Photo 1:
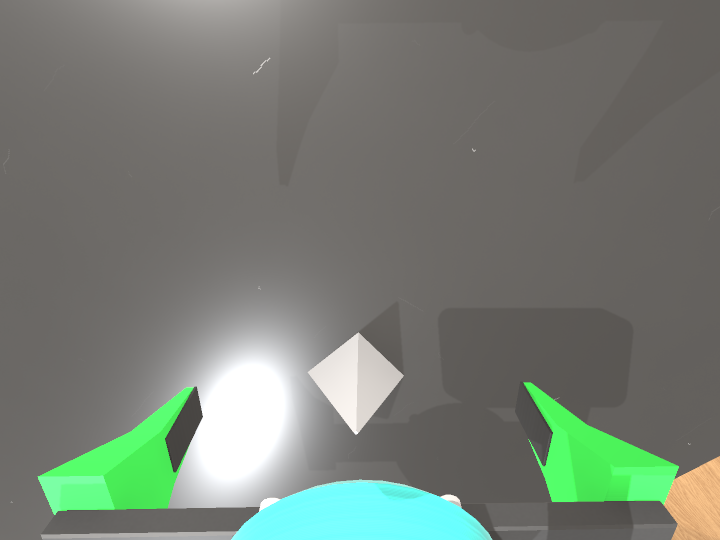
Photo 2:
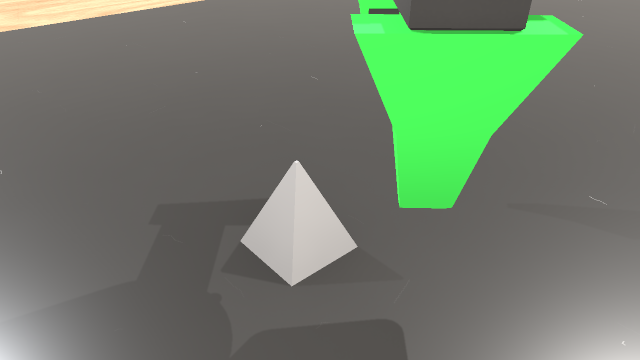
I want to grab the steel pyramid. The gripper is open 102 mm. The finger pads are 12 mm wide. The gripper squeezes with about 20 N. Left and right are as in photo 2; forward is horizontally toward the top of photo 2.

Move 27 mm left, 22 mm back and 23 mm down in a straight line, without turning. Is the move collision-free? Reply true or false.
true
